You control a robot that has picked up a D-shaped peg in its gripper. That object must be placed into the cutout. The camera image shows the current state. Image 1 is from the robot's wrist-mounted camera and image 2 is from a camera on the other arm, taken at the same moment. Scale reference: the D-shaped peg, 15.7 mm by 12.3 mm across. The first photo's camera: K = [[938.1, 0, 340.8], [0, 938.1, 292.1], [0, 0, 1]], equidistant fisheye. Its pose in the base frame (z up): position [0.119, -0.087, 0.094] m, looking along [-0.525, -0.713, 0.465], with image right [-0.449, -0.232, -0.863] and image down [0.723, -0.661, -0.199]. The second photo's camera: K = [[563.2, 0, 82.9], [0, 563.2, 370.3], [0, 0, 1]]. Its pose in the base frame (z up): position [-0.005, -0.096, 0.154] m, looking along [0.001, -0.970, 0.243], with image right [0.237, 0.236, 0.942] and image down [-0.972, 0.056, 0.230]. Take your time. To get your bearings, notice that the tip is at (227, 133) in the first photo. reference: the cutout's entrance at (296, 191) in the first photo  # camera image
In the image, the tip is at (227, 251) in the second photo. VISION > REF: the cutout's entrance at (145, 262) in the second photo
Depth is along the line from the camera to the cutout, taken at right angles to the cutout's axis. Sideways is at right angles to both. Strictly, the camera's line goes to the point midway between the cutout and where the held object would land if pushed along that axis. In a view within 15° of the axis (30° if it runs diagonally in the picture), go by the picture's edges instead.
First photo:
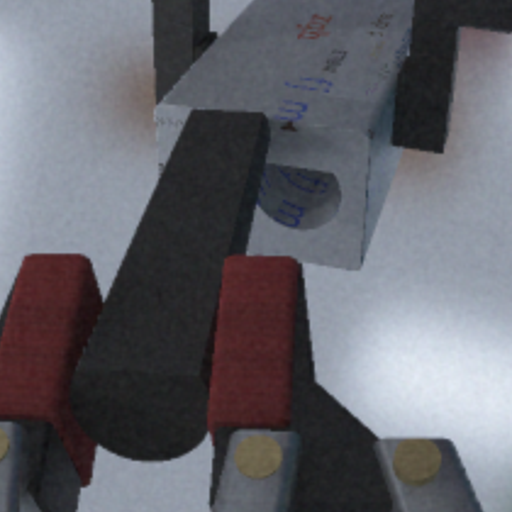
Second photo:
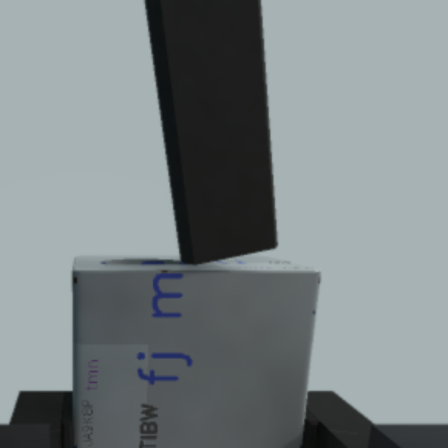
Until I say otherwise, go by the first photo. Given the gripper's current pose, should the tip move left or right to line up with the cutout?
right

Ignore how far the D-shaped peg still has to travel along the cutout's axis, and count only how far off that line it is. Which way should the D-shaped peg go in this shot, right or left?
It should go right.

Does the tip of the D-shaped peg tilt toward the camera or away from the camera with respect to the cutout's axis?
away

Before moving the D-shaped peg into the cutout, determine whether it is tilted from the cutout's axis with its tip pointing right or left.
left

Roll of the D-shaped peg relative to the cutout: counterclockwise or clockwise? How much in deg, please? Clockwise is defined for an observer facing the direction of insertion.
0.1 degrees clockwise

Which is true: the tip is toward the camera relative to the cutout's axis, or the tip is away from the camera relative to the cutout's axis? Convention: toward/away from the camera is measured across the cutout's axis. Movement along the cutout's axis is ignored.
toward
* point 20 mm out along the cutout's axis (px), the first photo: (266, 251)
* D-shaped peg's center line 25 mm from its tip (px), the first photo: (208, 190)
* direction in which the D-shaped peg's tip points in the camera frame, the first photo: [0.01, -0.51, 0.86]
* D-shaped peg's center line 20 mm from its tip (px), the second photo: (214, 122)
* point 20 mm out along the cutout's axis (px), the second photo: (148, 148)
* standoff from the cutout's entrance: 2.9 mm
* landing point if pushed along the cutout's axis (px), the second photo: (226, 268)
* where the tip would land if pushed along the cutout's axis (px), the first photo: (232, 126)

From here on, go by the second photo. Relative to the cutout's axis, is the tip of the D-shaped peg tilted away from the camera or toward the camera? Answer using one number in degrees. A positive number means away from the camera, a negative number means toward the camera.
9.6

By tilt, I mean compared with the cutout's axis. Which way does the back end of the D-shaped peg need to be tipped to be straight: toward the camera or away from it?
The back end needs to be tipped away from the camera.
